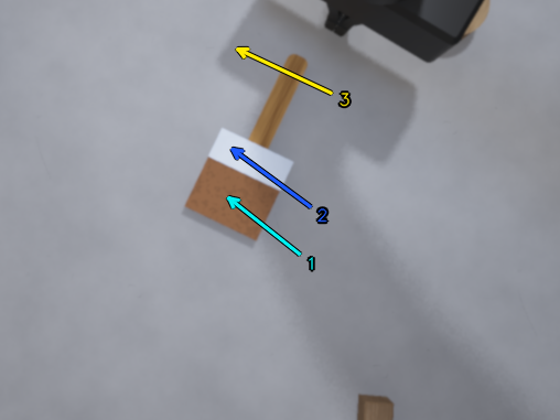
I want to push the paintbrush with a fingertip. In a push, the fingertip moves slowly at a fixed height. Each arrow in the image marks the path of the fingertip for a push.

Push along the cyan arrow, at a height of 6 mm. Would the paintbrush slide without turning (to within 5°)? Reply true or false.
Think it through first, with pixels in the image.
The push goes from [299, 253] to [229, 198].
In the image, it goes mostly left.
The center of mass is at [251, 158].
The push's line passes below the center of mass.
Pushing left, below the center of mass, turns it clockwise.
Answer: false
